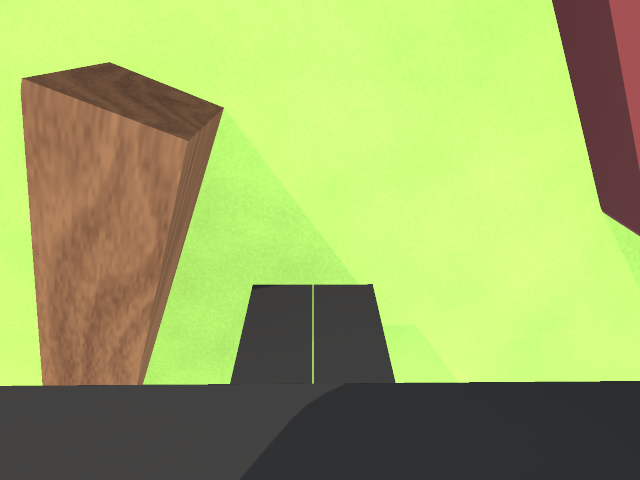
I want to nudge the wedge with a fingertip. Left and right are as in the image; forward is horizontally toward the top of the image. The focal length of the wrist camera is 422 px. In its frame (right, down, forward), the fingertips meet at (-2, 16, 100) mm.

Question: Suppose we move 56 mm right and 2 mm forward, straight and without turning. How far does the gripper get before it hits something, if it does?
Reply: All the way
